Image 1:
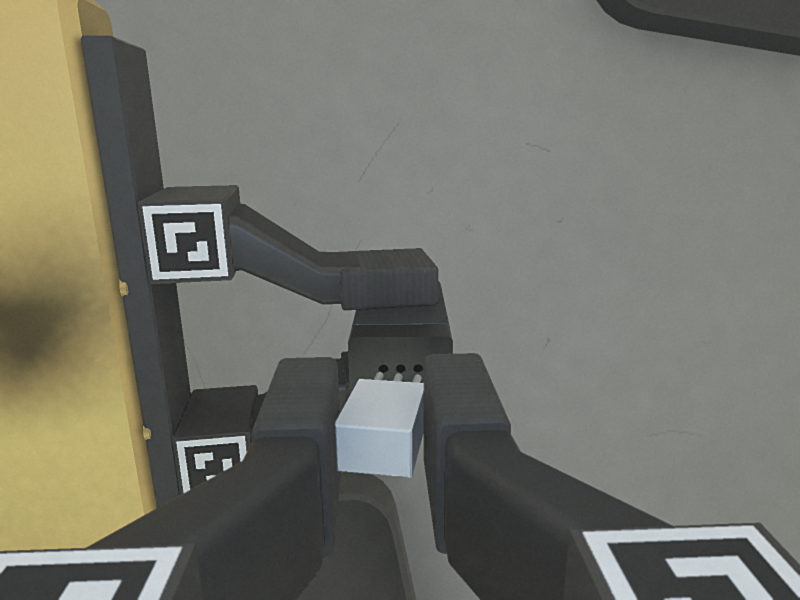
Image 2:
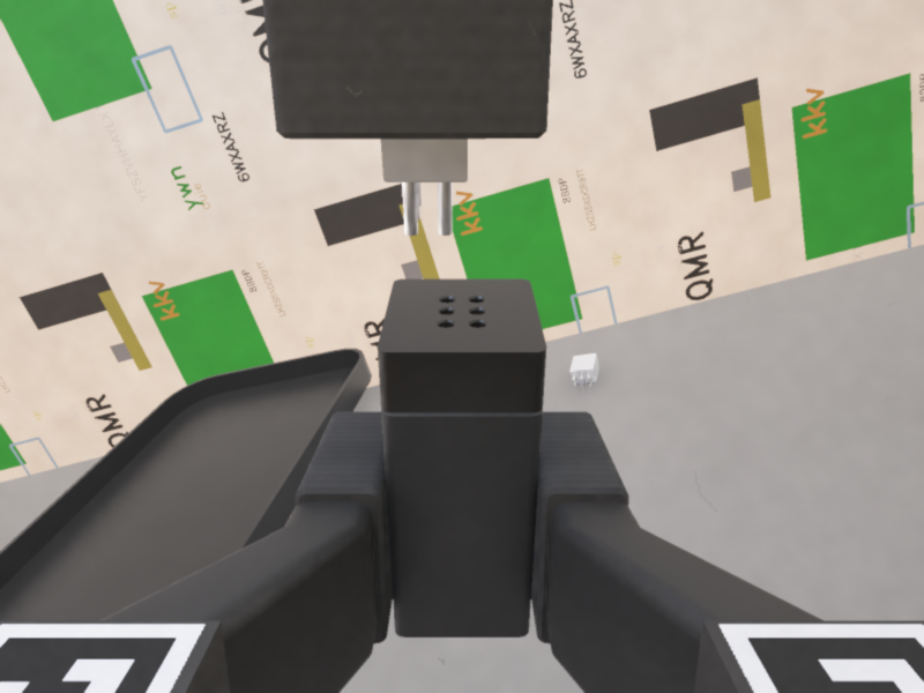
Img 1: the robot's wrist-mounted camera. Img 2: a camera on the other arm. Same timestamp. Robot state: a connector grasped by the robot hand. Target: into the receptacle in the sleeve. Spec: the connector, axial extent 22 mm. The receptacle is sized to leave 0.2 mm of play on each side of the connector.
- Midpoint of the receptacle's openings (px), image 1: (400, 377)
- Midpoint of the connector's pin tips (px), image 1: (398, 385)
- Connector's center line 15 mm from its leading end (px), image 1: (382, 426)
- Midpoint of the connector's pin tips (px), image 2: (429, 218)
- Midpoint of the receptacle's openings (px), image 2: (462, 311)
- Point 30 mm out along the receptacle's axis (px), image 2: (462, 22)
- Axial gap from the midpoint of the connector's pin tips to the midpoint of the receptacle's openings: 11 mm
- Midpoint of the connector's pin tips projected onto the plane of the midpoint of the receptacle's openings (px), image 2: (431, 311)
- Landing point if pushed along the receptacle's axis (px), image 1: (399, 361)
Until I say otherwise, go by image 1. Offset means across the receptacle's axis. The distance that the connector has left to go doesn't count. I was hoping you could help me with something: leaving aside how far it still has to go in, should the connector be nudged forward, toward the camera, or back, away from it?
back
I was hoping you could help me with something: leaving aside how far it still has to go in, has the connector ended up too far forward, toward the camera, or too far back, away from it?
forward
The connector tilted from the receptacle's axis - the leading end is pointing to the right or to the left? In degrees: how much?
9° right
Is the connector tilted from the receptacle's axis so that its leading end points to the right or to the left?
Right
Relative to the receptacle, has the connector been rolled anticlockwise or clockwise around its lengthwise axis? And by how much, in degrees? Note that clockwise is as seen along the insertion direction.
0°
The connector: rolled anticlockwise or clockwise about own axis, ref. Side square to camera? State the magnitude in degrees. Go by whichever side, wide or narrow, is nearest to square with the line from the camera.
20° anticlockwise
